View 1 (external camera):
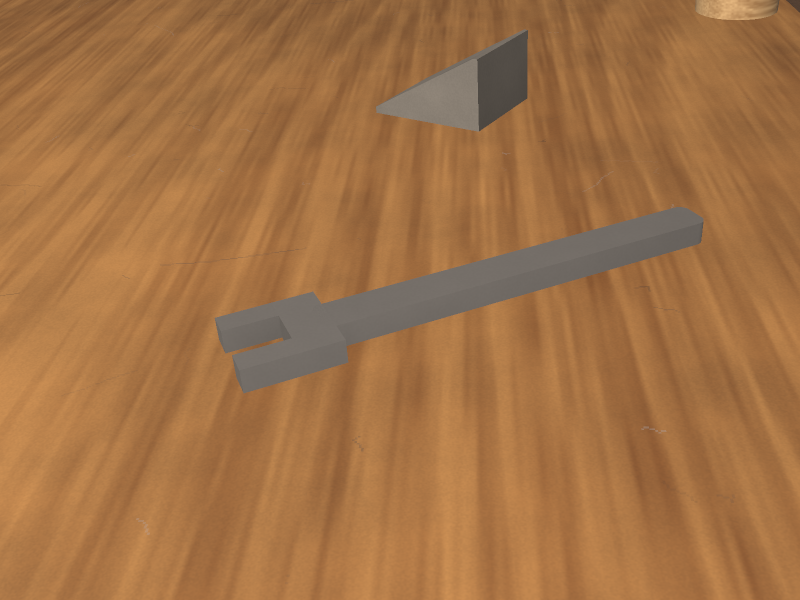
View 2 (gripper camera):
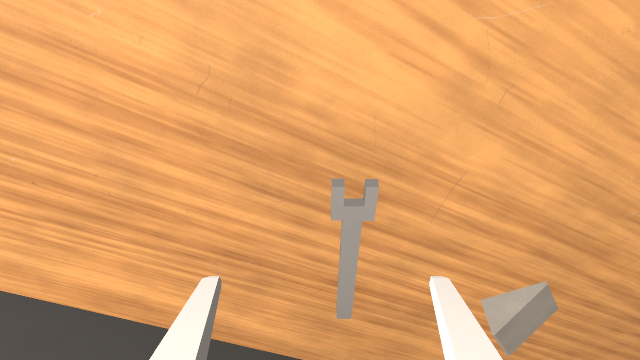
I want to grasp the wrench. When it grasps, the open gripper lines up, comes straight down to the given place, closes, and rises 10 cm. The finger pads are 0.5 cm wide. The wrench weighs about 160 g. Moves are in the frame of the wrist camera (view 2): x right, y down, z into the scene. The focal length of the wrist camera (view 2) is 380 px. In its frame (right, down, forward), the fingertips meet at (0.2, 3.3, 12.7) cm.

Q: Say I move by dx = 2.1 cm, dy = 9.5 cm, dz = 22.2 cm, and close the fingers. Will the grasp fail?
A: Yes

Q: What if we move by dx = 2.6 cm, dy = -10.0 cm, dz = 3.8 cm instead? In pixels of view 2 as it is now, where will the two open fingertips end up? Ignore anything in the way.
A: (302, 26) and (464, 25)

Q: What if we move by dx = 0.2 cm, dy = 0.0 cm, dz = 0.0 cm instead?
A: (227, 279) and (436, 279)

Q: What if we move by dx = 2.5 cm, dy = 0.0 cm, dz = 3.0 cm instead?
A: (300, 260) and (470, 260)

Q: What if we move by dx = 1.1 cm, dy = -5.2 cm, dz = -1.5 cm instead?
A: (243, 116) and (480, 115)

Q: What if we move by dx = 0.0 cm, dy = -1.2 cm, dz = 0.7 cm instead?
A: (226, 240) and (424, 239)
